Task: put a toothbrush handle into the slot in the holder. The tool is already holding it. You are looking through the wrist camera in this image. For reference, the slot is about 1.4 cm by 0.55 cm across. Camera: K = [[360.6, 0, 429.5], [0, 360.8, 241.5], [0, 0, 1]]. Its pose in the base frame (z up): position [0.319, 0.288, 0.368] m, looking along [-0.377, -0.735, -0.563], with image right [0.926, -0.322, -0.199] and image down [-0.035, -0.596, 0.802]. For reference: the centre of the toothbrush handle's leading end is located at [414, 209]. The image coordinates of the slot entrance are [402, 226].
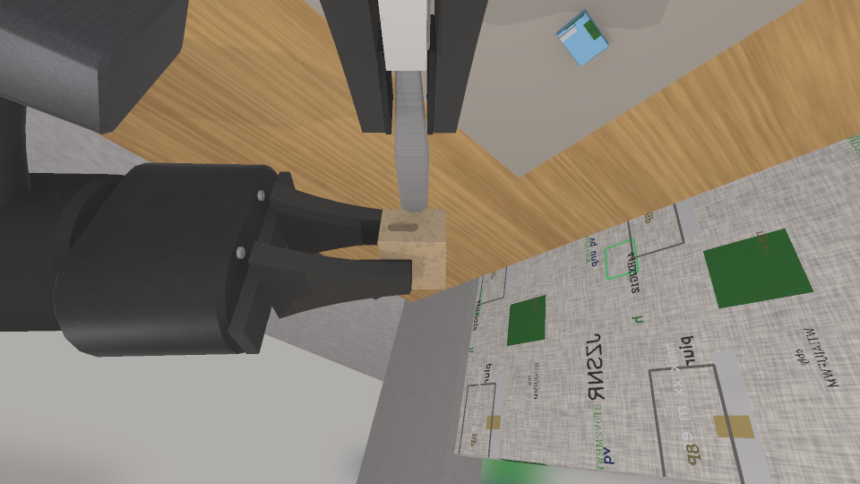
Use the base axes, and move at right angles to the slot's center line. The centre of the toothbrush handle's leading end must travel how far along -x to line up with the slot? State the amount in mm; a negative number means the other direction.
3
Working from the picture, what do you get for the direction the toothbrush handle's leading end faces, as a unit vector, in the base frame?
[-0.38, -0.90, -0.22]
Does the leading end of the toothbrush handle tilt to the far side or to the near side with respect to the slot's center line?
Far side
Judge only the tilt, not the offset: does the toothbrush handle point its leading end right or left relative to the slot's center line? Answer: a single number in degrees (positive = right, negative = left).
0
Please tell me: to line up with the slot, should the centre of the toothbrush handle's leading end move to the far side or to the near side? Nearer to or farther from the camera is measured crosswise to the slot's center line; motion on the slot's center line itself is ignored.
Near side
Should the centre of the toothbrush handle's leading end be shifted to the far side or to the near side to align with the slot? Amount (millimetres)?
Near side, 8 mm
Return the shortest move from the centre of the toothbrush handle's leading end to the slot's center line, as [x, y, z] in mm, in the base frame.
[-2.9, 1.6, 9.6]
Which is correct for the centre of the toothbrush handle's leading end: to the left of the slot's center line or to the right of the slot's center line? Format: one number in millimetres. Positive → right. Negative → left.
6
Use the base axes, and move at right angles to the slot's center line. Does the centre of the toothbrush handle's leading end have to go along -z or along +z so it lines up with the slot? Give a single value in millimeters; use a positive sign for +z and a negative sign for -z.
10
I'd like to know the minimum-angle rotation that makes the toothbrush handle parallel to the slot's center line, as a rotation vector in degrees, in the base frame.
[-16, 5, 6]
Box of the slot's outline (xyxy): [387, 222, 418, 231]
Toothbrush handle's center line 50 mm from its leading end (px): [411, 142]
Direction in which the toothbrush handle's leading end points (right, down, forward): [-0.02, 0.38, 0.93]
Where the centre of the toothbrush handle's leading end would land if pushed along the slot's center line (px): [414, 212]
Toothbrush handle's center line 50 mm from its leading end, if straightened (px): [406, 111]
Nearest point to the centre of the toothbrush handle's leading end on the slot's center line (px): [402, 223]
